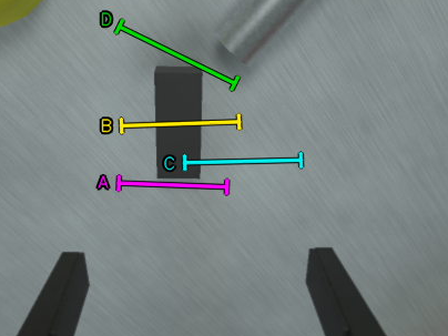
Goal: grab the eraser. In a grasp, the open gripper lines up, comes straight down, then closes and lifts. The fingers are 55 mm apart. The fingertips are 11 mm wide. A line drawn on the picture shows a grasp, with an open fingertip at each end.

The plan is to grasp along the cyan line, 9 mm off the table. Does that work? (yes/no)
no
